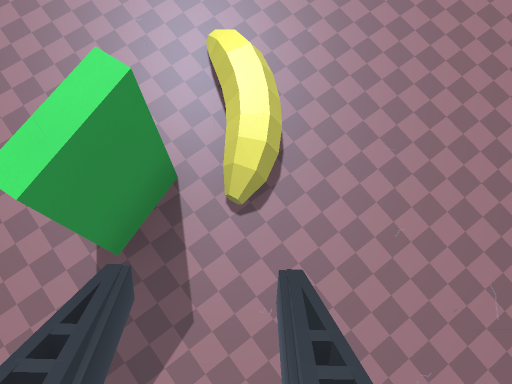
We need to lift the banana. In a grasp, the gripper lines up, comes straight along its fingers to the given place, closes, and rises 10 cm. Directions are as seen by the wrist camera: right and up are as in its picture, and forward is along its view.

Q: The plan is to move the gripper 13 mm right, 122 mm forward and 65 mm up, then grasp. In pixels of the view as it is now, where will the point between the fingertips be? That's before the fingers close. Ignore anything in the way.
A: (253, 121)

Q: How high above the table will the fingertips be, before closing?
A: 10 mm

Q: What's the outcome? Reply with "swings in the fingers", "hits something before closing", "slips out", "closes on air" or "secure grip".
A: secure grip

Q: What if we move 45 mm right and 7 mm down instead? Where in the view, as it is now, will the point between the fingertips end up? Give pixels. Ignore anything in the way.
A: (372, 311)

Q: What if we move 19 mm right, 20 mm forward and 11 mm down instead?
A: (273, 304)

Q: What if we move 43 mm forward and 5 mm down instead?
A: (219, 272)

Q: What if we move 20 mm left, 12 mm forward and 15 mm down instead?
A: (143, 326)
